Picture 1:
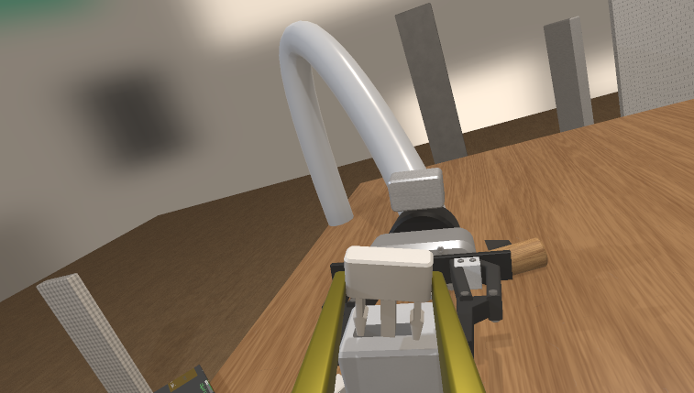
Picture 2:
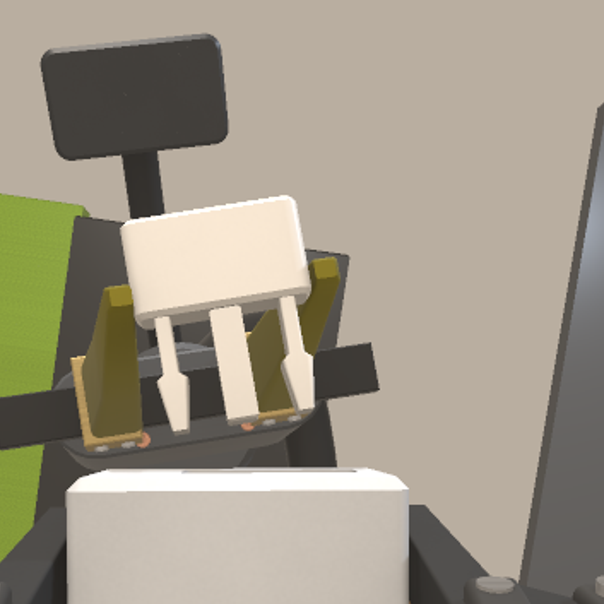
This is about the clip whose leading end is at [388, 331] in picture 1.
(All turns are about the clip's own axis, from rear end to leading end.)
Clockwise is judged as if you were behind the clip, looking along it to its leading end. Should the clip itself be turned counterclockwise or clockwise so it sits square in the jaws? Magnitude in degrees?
counterclockwise, 5°

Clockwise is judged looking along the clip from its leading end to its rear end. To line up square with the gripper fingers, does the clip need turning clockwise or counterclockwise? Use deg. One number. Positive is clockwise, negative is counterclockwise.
5
